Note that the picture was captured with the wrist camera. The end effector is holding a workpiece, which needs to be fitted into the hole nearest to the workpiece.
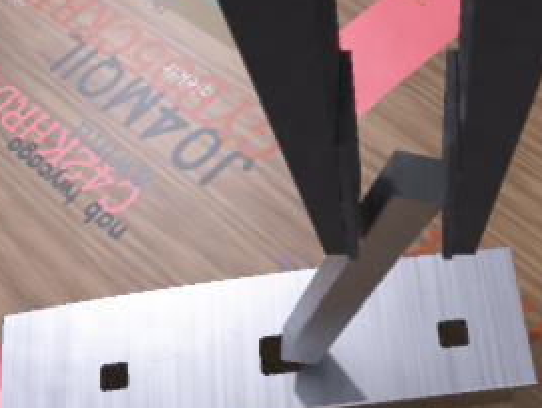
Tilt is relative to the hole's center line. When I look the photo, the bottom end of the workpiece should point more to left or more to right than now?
right
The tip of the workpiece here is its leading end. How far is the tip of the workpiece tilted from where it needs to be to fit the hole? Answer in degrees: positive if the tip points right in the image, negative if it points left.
-19°
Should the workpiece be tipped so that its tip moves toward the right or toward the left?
Its tip should move toward the right.
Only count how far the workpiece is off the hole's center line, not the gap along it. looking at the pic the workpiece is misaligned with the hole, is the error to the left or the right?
to the right
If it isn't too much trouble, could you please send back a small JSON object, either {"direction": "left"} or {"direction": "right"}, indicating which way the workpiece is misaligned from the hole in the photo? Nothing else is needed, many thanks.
{"direction": "right"}
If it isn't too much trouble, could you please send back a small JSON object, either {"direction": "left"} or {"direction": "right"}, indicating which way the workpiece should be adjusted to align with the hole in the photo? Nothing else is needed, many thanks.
{"direction": "left"}
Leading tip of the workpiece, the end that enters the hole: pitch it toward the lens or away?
Toward the lens
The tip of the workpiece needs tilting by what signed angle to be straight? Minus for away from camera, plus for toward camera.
+9°
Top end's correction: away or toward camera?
away
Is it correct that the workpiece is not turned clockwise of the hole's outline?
No
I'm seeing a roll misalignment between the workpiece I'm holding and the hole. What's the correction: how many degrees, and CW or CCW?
7° CCW
